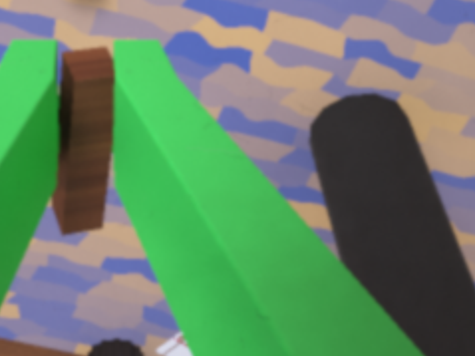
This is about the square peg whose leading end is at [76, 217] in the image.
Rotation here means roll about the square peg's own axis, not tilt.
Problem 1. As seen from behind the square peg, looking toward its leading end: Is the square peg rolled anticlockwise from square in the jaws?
yes

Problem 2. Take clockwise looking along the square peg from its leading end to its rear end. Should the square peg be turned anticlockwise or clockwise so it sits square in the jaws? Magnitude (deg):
16° anticlockwise
